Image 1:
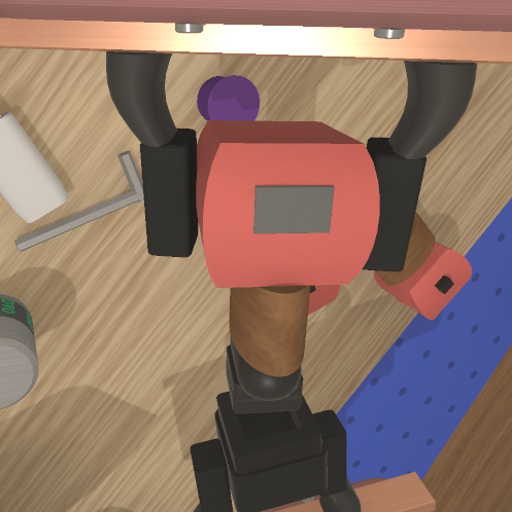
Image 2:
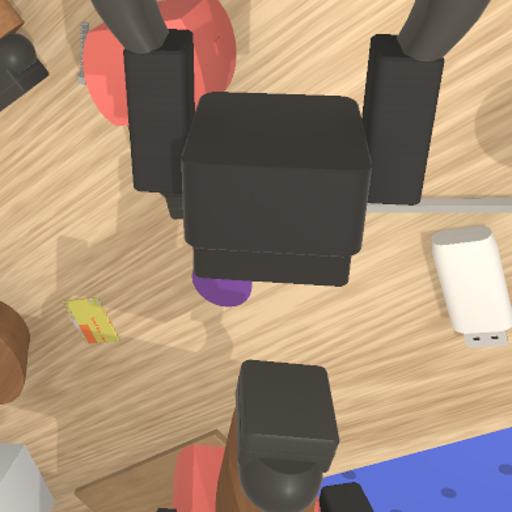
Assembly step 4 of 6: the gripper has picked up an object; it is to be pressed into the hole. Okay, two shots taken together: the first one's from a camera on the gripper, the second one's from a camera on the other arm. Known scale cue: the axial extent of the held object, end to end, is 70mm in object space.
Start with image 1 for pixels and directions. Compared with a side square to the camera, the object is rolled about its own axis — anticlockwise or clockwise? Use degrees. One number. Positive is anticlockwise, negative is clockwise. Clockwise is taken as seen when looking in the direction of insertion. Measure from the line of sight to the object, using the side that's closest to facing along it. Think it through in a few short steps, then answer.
Across its leading end, its midline runs from (230, 392) to (291, 389)
Square to the camera, that would run from (230, 388) to (292, 394)
So it's rolled about 12° anticlockwise
So: 12

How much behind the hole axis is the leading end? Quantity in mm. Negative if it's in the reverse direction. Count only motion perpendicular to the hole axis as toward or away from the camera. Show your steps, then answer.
Image 1: leading end at (261, 391), hole at (266, 413)
Image 2: leading end at (289, 397), hole at (271, 236)
Let g be the gap along the axis, d the offset away from image 1's camera, and s the offset to the right in image 1
s ≈ -0.8 mm
In image 1 it looks 5.7 mm out along the axis: 0.71 g + 0.7 d = 5.7
In image 2 it looks 30.3 mm out along the axis: 0.82 g - 0.56 d + 0.13 s = 30.3
Solving: g = 25.2 mm, d = -17.4 mm
So: -17.4

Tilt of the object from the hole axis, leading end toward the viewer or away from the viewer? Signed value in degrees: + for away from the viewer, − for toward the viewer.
-4

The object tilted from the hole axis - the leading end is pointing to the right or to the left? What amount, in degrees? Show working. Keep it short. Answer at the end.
Leading end at (261, 391)
50 mm back along its center line: (272, 216)
If it were straight, that would be at (245, 222)
The difference has a component of 27.2 px to the right
At about 4.32 px/mm, that's 27.2 / 4.32 = 6.3 mm
Its back end leans asin(6.3 / 50) = 7° that way, so its leading end points to the left
So: 7° left

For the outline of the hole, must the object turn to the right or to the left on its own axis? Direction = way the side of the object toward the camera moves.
Right

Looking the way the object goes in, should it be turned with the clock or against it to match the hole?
Against it

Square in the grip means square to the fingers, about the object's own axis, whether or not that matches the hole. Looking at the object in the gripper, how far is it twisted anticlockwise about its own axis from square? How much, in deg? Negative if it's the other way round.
13
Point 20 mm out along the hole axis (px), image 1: (261, 364)
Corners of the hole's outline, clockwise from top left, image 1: (232, 400), (283, 388), (302, 427), (246, 441)
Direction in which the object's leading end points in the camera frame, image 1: [-0.03, 0.94, 0.35]
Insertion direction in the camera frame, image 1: [0.10, 0.90, 0.42]
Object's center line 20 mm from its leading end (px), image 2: (270, 460)
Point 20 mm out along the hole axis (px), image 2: (268, 314)
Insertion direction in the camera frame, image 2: [-0.01, -0.88, -0.47]
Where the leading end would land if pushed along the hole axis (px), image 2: (296, 294)
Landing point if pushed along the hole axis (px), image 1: (267, 458)
